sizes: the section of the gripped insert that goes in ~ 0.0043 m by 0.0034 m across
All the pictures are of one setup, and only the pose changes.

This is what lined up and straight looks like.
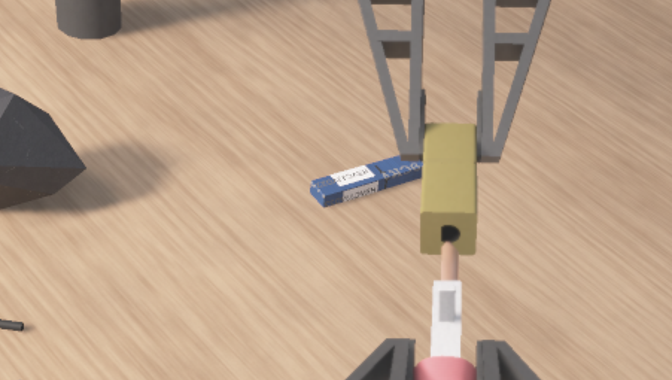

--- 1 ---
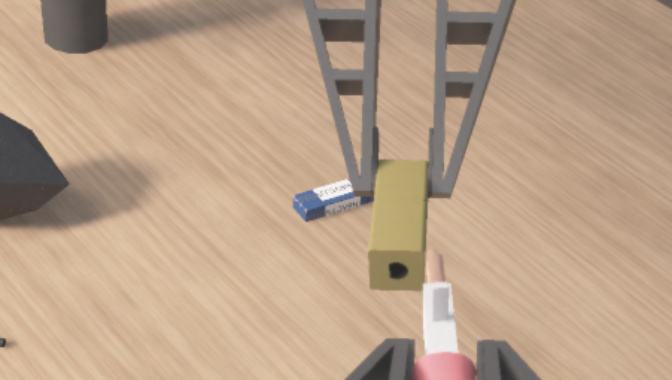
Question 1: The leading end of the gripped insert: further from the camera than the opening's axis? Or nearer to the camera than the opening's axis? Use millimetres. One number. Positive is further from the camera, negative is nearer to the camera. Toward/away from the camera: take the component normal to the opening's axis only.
-7.6
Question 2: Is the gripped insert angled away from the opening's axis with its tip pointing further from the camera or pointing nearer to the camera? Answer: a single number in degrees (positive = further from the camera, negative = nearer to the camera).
+4
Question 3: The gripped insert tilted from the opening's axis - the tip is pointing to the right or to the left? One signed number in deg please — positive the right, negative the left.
-4

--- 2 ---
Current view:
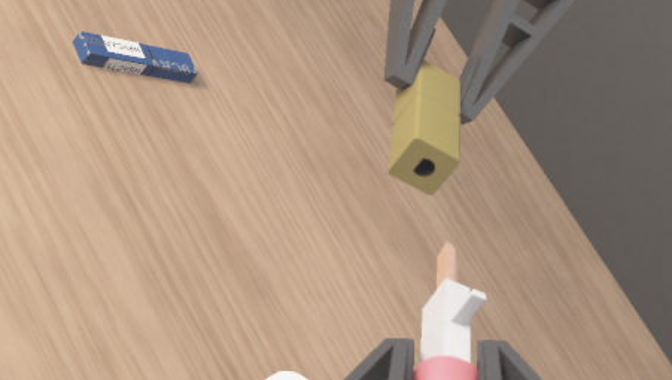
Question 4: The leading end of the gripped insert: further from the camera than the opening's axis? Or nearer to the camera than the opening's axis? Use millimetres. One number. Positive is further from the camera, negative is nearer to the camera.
+4.0
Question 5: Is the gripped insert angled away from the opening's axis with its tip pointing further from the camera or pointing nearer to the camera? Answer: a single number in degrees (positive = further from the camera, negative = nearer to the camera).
0
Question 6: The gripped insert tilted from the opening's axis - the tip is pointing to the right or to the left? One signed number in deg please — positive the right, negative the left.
0

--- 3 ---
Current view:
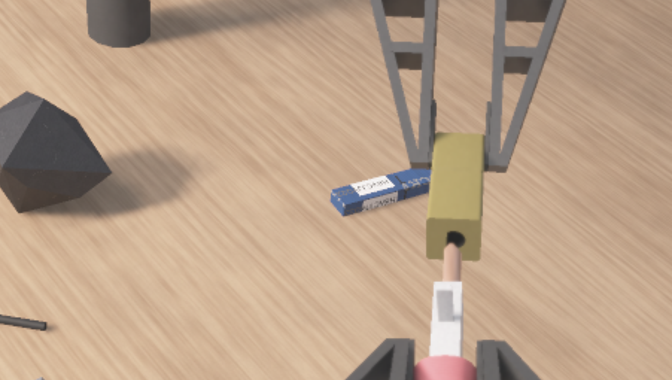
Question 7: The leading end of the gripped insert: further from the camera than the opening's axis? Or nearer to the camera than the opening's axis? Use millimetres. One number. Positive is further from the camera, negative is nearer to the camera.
-4.5
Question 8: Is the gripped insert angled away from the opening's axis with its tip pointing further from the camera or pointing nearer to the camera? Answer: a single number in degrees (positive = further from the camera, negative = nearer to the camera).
0
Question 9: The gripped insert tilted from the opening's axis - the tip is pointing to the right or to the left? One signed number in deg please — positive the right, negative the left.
-1

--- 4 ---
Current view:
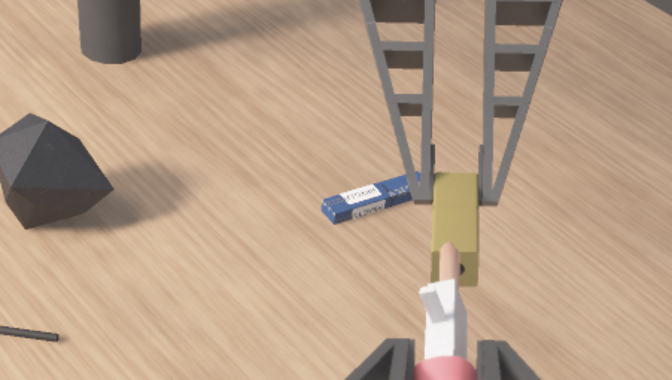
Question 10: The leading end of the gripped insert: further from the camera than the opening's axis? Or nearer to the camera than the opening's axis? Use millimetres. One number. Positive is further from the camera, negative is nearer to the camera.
-31.9
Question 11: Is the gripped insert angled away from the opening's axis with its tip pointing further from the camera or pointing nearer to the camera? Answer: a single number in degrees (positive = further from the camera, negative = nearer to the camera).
0
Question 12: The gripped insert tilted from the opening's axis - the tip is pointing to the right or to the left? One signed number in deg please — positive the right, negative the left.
0

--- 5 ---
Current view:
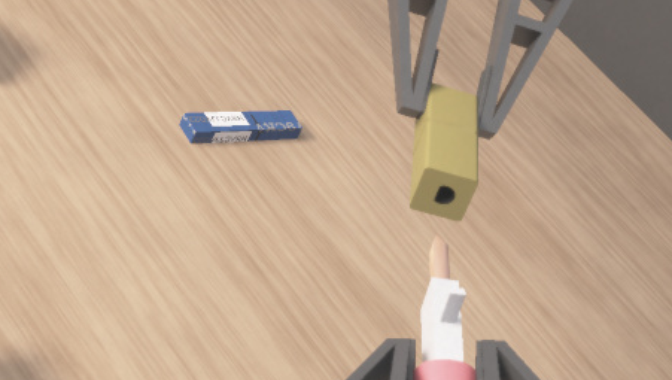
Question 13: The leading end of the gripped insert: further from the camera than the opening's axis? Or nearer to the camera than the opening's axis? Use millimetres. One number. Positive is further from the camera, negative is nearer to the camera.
+3.2
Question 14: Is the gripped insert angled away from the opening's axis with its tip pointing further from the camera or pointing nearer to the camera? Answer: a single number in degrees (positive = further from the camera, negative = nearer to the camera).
-3
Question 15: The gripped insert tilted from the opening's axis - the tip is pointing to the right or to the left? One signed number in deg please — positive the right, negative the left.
-3

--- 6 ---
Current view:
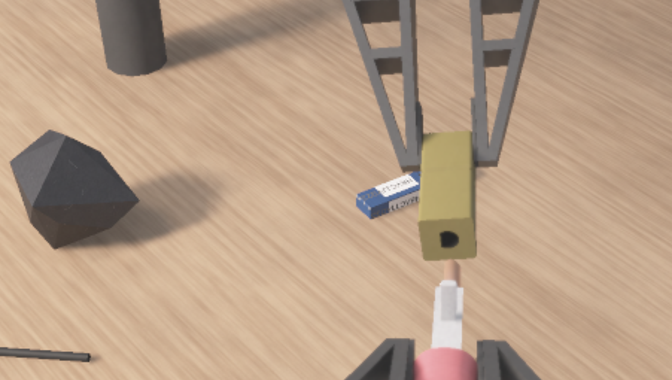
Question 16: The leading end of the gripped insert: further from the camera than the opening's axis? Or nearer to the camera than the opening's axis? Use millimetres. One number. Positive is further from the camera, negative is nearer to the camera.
-1.3
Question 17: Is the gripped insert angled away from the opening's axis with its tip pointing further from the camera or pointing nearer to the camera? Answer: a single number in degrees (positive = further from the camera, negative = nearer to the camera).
+9
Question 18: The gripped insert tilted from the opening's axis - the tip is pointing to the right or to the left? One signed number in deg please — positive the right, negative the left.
+1

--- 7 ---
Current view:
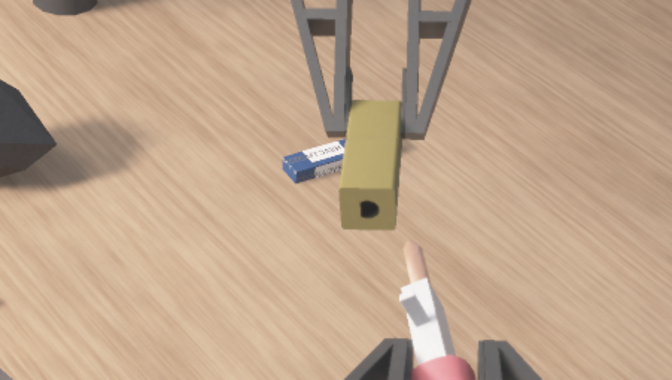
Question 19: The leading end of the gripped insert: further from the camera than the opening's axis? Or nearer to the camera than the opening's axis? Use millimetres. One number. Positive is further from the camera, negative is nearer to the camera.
-1.1
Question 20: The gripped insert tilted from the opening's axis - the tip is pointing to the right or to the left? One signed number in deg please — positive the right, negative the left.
-12
